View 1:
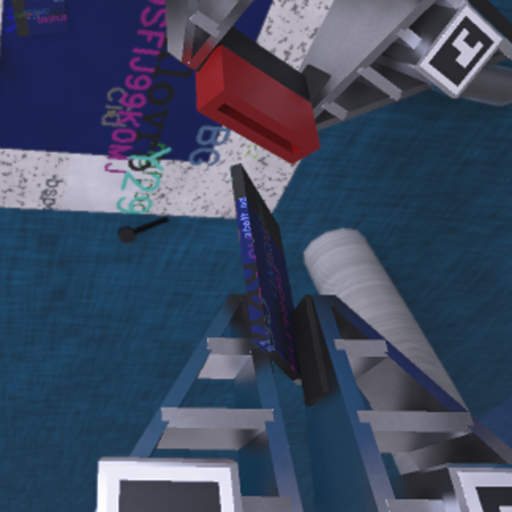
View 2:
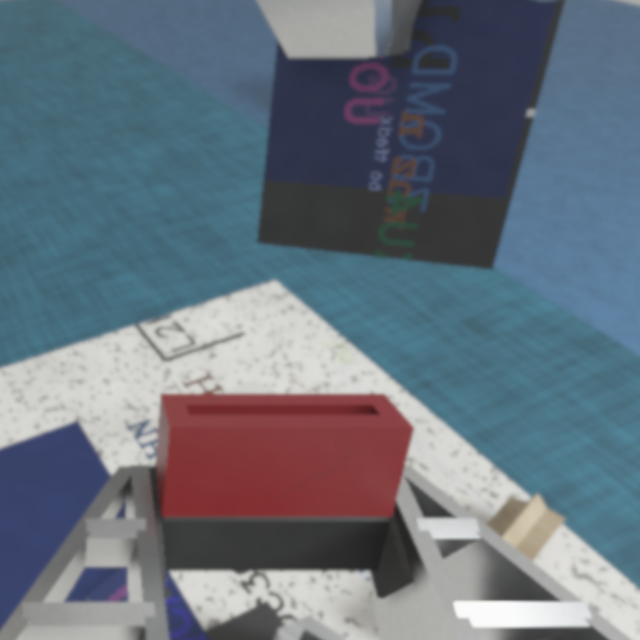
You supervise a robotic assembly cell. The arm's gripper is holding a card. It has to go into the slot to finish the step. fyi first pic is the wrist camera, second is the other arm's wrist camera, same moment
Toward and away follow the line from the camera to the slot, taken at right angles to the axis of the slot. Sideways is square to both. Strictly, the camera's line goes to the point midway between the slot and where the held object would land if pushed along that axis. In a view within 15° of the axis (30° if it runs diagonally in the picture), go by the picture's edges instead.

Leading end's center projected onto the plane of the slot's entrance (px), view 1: (246, 113)
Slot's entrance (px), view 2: (281, 409)
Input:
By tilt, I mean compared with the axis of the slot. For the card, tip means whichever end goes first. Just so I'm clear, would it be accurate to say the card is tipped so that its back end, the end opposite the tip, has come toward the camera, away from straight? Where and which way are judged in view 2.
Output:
Yes
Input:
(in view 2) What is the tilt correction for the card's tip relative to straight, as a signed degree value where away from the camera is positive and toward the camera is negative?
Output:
-2°
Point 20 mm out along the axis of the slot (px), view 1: (270, 205)
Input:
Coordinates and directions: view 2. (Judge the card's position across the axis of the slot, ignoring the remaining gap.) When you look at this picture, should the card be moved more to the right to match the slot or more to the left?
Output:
left
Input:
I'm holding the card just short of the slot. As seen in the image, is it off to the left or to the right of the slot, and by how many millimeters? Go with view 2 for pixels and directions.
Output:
To the right, 6 mm
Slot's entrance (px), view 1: (260, 129)
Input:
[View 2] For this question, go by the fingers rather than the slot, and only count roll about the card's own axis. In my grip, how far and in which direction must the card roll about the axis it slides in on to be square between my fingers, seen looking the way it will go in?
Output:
29° clockwise
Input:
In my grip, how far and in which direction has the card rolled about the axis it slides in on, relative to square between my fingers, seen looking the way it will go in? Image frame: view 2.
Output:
29° counterclockwise
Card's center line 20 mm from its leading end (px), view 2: (401, 62)
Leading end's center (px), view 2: (367, 253)
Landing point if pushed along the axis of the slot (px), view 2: (334, 417)
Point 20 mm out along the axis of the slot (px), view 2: (305, 261)
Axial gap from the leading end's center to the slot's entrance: 22 mm
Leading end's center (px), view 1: (256, 197)
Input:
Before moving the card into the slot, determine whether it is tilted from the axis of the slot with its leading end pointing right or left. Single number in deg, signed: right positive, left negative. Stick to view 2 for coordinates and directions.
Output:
+1
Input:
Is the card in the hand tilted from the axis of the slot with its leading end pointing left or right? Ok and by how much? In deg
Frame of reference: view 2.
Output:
Right, 1°
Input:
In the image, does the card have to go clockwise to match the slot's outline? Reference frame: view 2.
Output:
No.
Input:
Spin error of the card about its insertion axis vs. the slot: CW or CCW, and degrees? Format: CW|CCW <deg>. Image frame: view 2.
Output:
CW 26
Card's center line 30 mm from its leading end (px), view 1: (281, 352)
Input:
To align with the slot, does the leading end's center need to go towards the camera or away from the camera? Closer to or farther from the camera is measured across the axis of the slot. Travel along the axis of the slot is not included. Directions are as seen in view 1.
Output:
Away
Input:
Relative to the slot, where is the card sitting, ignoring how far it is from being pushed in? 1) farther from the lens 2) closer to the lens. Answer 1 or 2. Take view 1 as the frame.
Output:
2
